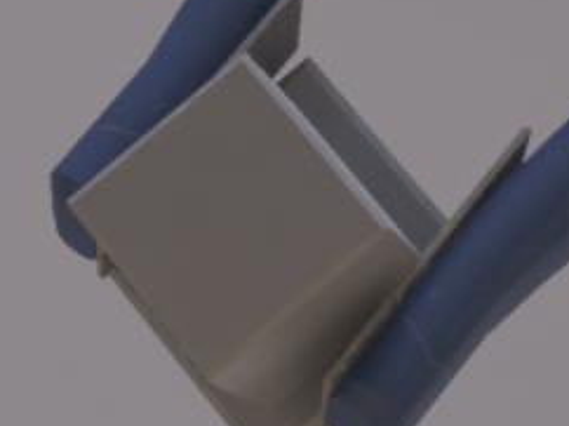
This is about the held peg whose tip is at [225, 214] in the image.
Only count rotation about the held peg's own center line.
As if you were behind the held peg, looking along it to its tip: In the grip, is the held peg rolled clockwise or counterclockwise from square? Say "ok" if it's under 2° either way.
counterclockwise
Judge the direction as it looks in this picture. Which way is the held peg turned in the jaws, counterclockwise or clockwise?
clockwise
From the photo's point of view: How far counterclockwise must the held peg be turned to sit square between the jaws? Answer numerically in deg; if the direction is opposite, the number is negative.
+16
